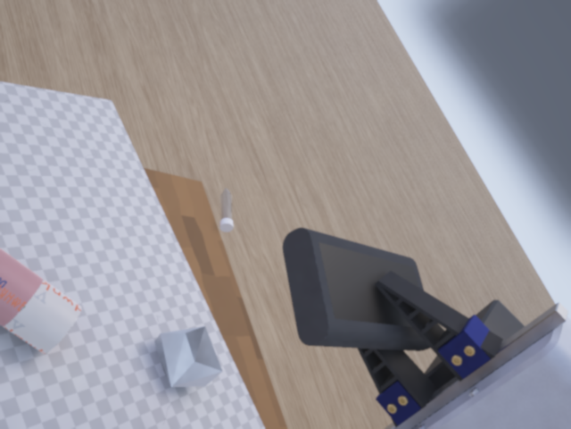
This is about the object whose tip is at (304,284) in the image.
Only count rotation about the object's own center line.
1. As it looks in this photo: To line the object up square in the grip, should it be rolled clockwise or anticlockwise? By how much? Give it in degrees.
anticlockwise, 17°
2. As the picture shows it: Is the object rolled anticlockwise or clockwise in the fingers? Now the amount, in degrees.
clockwise, 17°
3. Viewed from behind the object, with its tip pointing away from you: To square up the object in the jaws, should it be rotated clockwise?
yes
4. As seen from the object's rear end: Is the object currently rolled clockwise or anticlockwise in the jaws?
anticlockwise
